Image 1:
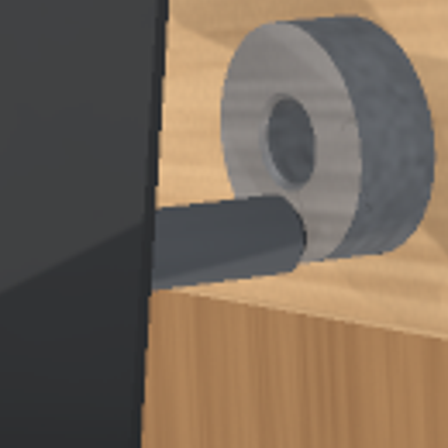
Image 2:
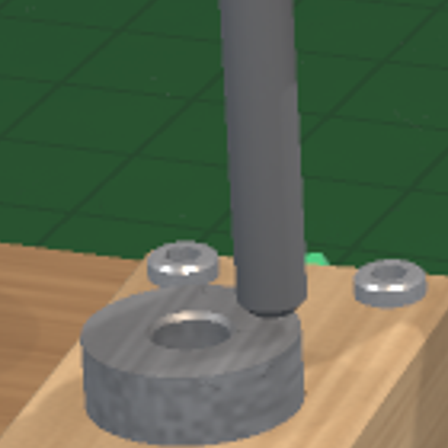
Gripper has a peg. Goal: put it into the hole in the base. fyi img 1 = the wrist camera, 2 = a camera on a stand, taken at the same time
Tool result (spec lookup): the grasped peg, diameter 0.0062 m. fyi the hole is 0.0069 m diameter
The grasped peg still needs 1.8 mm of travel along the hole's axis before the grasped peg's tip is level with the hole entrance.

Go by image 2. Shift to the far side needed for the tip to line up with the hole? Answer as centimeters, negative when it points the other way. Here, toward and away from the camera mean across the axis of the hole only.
+0.03
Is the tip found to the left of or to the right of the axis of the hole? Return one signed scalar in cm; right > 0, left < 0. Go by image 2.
+0.72
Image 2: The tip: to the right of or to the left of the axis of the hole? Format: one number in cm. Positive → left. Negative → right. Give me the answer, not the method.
-0.72
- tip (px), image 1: [291, 232]
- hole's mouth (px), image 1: [286, 141]
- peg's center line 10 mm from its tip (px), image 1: [177, 246]
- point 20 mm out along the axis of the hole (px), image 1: [60, 166]
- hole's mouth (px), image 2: [190, 330]
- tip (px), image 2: [272, 308]
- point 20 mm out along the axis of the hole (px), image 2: [177, 116]
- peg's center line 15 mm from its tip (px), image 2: [263, 147]
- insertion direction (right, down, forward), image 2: [0.05, 0.85, 0.52]
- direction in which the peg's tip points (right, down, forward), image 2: [0.05, 0.85, 0.52]
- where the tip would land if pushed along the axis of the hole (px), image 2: [273, 327]
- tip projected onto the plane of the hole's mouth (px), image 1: [310, 229]
